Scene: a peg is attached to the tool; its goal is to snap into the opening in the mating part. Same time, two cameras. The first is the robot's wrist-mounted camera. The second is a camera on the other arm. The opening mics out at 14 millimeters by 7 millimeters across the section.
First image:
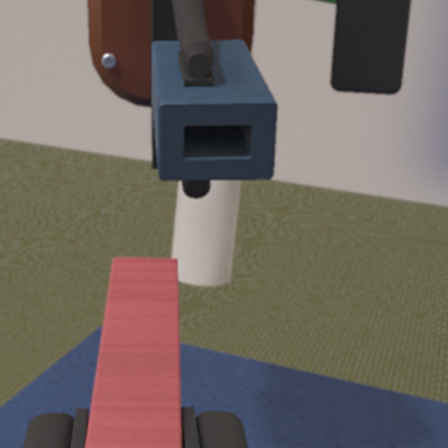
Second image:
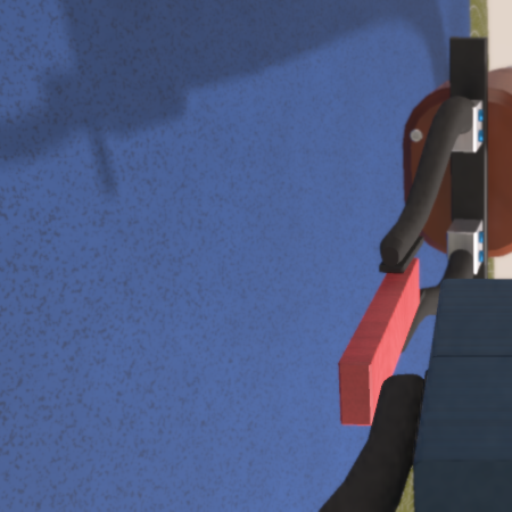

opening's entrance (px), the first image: (217, 142)
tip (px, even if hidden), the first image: (145, 271)
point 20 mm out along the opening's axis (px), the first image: (227, 178)
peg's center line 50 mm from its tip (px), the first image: (137, 406)
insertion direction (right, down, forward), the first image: [0.00, -0.39, 0.92]
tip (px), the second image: (355, 394)
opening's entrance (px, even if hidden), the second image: (489, 340)
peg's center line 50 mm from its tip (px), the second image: (397, 301)
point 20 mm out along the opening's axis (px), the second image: (489, 296)
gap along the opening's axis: 6.9 mm
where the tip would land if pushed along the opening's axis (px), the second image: (349, 414)
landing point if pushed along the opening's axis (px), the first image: (144, 256)

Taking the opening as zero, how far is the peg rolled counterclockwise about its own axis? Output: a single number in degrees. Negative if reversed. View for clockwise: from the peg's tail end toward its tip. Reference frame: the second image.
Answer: 0

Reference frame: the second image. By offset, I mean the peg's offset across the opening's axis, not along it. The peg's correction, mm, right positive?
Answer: 23.3 mm

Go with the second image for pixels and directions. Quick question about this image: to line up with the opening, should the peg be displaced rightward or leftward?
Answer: It should be displaced rightward.

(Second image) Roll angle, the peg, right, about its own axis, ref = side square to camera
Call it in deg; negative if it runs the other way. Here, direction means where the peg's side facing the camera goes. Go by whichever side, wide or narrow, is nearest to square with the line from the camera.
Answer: -24

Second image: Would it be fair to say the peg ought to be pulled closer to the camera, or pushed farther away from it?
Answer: pulled

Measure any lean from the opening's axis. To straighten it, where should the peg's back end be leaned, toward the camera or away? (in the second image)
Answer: It should be leaned toward the camera.

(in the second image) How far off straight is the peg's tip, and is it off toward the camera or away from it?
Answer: 2°, toward the camera
